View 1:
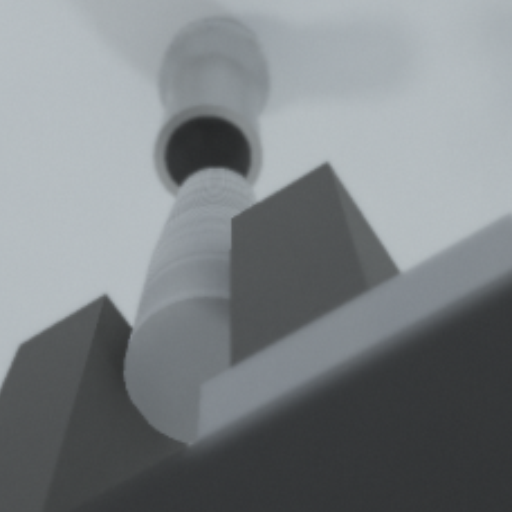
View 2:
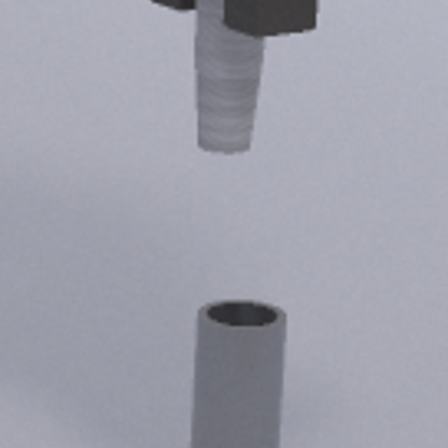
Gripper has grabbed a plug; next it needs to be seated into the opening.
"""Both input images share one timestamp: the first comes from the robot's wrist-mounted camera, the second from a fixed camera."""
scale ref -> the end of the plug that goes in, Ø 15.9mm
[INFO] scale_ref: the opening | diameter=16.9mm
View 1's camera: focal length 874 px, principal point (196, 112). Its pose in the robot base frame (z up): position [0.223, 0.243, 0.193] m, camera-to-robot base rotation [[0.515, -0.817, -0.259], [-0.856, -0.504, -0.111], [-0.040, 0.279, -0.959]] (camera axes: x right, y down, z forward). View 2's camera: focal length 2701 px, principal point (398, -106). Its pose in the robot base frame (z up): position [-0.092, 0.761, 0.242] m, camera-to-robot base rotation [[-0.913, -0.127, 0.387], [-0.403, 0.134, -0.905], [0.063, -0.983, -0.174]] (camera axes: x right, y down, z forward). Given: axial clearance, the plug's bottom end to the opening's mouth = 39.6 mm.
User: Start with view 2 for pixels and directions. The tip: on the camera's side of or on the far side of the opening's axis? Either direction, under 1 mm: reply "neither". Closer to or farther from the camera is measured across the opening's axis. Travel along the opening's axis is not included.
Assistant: Far side
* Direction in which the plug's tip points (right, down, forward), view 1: [0.04, -0.28, 0.96]
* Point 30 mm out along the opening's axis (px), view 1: (202, 219)
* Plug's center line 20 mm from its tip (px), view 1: (213, 268)
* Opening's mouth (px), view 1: (207, 157)
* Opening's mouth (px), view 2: (242, 314)
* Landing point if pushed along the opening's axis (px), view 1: (220, 126)
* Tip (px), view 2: (224, 146)
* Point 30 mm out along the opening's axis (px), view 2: (249, 190)
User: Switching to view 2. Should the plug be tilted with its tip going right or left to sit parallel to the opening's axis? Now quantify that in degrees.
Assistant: 0°
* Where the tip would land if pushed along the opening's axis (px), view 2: (215, 310)
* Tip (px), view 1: (216, 206)
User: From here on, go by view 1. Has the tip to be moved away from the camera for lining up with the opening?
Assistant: Yes
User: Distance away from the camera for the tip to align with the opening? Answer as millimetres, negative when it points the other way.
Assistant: 6.3
